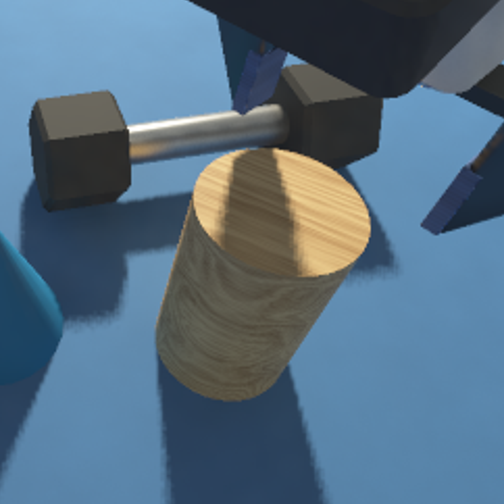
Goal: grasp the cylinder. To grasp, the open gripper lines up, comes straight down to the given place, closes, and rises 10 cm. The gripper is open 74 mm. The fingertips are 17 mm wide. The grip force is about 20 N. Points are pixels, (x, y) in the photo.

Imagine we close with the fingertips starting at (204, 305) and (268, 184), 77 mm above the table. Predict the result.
It's held firmly, and lifts cleanly.
